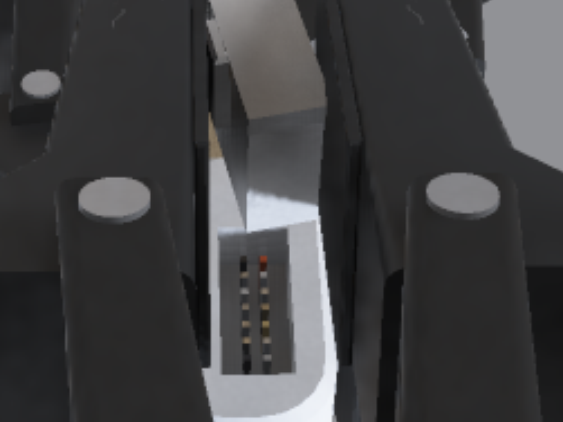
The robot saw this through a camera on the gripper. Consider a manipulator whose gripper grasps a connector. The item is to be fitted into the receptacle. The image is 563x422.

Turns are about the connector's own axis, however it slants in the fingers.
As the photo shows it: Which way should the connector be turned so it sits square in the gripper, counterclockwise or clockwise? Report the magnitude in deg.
clockwise, 12 degrees
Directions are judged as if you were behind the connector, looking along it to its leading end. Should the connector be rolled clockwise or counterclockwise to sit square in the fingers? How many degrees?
clockwise, 12 degrees
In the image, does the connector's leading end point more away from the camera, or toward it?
away
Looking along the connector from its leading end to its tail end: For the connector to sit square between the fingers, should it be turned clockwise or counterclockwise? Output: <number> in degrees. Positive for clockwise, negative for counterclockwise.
-12
